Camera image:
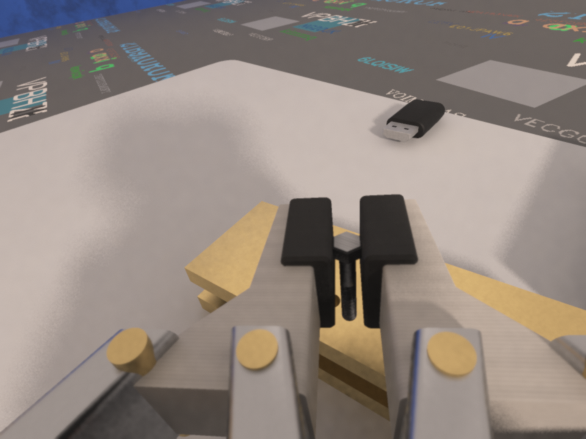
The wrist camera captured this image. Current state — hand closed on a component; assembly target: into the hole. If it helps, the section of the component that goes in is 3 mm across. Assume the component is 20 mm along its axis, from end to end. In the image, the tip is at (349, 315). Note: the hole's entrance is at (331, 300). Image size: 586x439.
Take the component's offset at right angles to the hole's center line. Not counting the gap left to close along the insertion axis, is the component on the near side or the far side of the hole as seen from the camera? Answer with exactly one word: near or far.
near
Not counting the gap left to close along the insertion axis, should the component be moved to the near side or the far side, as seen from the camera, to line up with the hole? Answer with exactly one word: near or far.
far
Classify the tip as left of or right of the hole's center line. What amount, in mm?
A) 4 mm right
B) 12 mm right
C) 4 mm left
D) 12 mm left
A
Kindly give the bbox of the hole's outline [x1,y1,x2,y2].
[322, 293, 340, 308]
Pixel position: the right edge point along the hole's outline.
(340, 300)
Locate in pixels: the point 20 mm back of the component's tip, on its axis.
(346, 241)
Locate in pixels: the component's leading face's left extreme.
(341, 315)
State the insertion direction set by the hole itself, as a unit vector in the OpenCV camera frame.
[0.12, 0.77, 0.62]
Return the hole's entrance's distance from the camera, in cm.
8.5 cm
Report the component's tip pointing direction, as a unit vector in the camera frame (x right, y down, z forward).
[0.12, 0.76, 0.64]
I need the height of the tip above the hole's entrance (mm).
7 mm
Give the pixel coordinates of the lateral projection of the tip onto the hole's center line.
(329, 279)
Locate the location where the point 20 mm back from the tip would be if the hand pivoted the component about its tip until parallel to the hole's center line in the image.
(346, 240)
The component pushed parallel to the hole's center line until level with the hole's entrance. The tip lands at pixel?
(349, 336)
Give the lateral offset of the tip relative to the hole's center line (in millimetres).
10 mm
